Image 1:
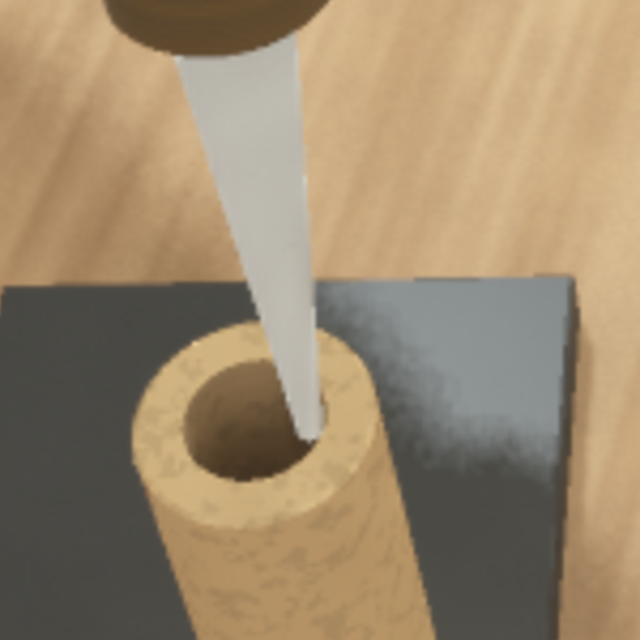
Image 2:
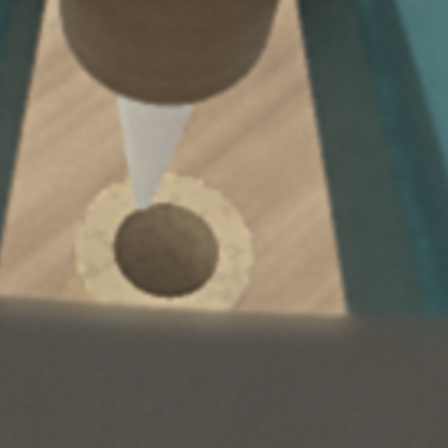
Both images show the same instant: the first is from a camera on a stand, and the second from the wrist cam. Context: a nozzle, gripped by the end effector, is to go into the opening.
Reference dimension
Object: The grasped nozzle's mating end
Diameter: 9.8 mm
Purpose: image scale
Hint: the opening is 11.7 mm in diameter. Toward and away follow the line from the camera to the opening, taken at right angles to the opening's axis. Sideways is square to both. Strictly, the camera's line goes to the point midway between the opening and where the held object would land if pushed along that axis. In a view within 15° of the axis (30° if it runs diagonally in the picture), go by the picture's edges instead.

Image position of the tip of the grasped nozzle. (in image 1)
(310, 431)
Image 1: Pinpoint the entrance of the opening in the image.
(254, 419)
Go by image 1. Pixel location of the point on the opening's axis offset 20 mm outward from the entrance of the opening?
(214, 283)
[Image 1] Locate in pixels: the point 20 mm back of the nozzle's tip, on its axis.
(276, 258)
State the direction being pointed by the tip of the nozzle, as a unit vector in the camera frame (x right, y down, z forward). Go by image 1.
[-0.02, 0.77, 0.63]
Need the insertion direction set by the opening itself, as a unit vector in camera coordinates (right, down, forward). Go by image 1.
[-0.03, 0.65, 0.76]
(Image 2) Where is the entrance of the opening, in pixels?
(166, 250)
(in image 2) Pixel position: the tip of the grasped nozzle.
(143, 200)
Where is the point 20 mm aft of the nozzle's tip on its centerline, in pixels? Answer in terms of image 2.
(150, 136)
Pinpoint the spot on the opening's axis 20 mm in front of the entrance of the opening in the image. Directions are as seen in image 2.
(196, 165)
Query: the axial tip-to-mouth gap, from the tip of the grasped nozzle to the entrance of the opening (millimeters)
2.0
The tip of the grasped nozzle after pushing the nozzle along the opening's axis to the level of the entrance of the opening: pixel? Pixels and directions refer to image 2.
(140, 208)
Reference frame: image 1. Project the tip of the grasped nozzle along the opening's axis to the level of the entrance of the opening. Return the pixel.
(313, 444)
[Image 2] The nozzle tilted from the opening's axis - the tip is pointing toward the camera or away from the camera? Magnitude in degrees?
10° away
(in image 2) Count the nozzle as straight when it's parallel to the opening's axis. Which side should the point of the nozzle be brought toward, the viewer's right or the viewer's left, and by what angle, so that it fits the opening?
The viewer's left, 3°
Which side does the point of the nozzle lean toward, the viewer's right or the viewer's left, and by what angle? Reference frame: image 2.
The viewer's right, 3°
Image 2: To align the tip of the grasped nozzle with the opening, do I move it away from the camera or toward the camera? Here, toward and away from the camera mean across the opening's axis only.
toward
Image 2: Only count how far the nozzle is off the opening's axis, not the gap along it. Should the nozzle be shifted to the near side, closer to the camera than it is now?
Yes
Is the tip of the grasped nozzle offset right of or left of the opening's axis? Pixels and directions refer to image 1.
right
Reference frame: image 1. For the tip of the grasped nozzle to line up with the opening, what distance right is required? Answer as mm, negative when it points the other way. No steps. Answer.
-4.0
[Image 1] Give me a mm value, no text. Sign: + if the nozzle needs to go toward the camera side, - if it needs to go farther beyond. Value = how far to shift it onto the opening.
-4.1
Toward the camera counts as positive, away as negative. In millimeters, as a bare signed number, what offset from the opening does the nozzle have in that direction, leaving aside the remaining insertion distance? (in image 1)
4.1
